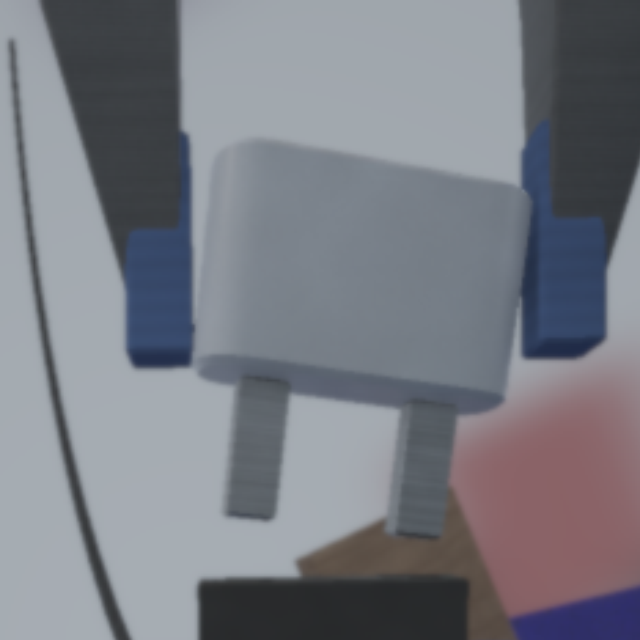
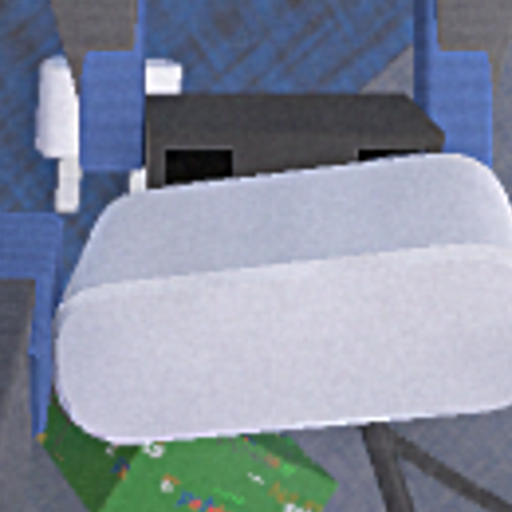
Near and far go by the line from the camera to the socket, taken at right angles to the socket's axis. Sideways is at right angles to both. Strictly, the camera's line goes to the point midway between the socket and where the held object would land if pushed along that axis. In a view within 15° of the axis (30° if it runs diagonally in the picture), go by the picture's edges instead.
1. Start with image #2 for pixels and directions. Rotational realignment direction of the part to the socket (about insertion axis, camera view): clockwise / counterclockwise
clockwise
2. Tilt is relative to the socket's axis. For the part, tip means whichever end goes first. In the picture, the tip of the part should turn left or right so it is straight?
left
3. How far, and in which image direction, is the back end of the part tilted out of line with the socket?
8° to the left
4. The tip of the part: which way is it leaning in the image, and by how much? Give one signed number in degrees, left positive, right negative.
-8°
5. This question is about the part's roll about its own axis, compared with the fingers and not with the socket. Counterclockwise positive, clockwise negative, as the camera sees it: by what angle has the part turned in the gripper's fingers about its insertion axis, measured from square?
10°
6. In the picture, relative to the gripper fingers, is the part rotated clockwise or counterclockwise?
It's rotated counterclockwise.
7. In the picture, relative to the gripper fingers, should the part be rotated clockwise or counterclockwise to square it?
It should be rotated clockwise.
